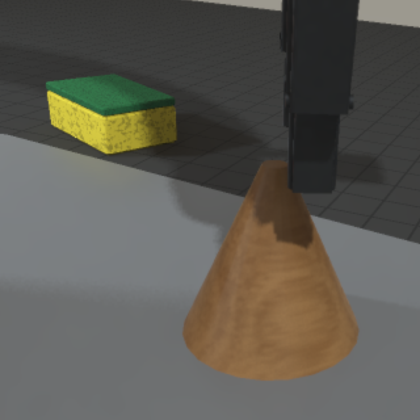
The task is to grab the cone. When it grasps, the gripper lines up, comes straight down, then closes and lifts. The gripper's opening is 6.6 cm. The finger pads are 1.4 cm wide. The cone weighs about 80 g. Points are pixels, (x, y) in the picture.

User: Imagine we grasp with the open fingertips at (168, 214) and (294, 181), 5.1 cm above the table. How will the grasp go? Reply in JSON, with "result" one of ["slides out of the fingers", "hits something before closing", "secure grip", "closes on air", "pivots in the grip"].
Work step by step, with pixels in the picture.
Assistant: Way in: clear.
Between the pads: nothing. They close 0.8 cm to the side of it.
Answer: {"result": "closes on air"}
